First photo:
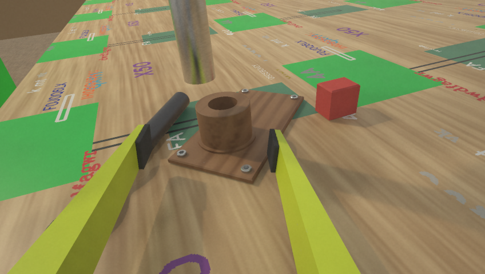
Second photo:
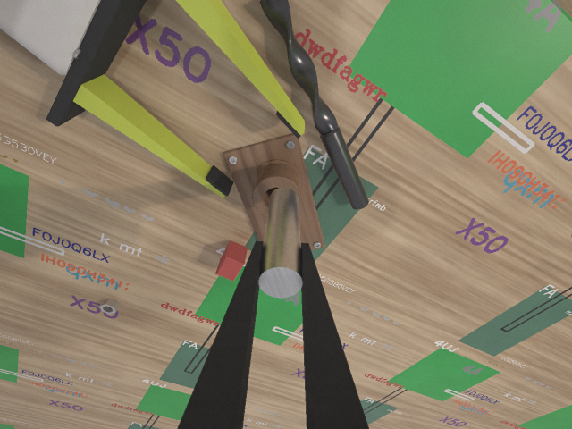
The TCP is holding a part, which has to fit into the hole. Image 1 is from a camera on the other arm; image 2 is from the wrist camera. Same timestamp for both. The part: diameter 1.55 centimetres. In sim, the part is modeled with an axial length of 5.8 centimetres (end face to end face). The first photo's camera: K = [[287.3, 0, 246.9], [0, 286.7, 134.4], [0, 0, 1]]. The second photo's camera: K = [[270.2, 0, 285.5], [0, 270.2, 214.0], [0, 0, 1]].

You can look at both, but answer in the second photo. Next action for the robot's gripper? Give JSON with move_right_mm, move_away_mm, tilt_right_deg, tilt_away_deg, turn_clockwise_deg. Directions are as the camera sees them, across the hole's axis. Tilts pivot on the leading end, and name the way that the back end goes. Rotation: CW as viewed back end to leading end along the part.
{"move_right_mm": -4.2, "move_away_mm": 9.0, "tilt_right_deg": 0, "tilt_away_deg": 0, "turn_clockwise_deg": 0}
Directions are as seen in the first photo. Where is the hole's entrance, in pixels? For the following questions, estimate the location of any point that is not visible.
(222, 102)
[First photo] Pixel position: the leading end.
(199, 78)
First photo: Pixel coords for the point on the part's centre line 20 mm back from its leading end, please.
(193, 36)
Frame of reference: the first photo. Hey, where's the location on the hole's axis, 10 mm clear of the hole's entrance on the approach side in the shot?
(220, 85)
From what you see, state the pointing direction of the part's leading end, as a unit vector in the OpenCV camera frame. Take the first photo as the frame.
[0.07, 0.84, 0.55]
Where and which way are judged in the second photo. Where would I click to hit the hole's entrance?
(276, 199)
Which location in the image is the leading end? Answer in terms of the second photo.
(283, 200)
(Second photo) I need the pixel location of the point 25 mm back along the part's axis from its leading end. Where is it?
(282, 227)
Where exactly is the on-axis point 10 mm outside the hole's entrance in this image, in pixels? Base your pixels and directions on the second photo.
(275, 207)
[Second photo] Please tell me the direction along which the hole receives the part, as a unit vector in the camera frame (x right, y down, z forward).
[0.01, -0.55, 0.84]
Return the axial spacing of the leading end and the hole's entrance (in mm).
16.1 mm
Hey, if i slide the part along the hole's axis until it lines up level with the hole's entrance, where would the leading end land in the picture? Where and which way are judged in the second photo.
(284, 186)
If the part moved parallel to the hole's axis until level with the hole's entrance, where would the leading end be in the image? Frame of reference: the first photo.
(204, 107)
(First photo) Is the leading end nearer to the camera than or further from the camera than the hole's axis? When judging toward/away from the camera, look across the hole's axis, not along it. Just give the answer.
Nearer
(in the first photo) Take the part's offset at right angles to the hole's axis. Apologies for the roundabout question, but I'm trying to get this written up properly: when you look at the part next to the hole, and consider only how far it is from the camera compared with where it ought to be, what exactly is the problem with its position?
It's too close to the camera
